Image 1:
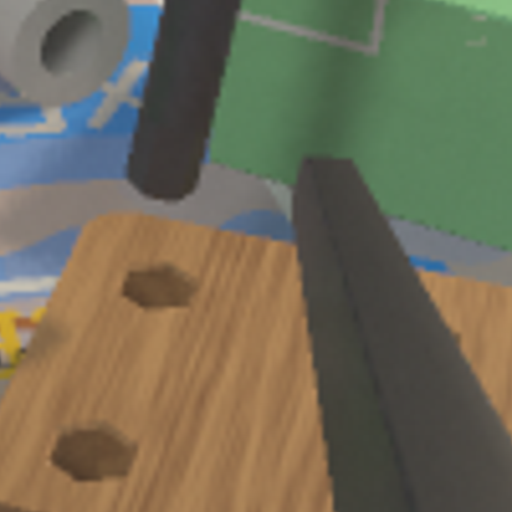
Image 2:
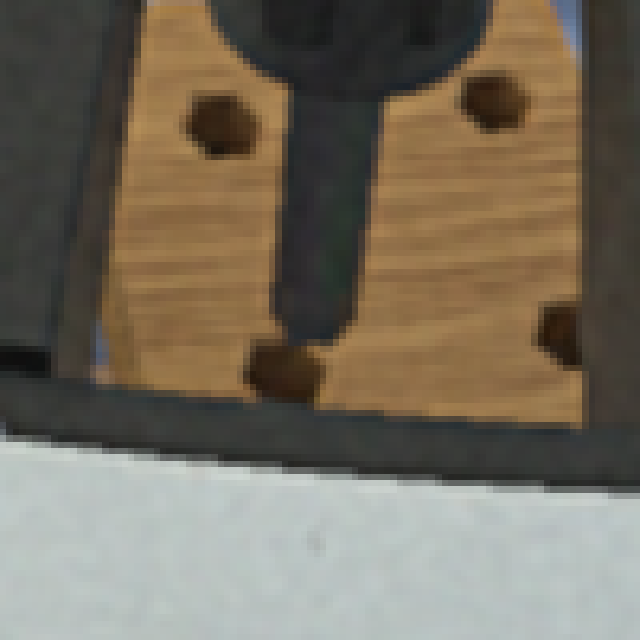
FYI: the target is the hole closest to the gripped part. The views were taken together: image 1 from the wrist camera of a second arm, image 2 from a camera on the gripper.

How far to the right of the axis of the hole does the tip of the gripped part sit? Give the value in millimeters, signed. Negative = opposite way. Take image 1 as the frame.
-0.8
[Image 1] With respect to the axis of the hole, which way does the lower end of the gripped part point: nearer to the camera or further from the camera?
Nearer
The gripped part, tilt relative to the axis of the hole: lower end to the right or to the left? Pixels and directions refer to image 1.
Left
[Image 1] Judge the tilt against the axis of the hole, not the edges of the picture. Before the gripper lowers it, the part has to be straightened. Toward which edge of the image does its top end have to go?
Left
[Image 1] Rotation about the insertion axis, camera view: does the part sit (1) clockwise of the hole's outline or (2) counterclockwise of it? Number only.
1
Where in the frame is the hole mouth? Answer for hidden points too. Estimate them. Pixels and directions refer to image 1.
x=156, y=285
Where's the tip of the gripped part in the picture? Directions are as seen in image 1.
x=159, y=187
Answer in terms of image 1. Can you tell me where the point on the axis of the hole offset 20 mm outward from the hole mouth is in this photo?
x=170, y=144
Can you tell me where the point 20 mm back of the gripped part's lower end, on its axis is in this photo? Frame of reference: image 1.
x=194, y=36
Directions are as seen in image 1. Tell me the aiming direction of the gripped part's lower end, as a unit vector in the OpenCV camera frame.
[-0.17, 0.91, 0.37]
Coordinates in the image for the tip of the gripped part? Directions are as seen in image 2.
x=312, y=317
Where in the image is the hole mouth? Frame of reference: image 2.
x=286, y=372
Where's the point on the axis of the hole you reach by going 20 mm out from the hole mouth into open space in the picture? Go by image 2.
x=321, y=282
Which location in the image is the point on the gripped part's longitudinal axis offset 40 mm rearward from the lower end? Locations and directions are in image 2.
x=340, y=65
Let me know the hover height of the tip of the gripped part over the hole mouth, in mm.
14.0 mm
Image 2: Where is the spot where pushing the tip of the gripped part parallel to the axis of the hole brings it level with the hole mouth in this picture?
x=288, y=379
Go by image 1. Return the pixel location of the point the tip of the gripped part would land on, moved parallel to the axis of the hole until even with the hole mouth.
x=150, y=284
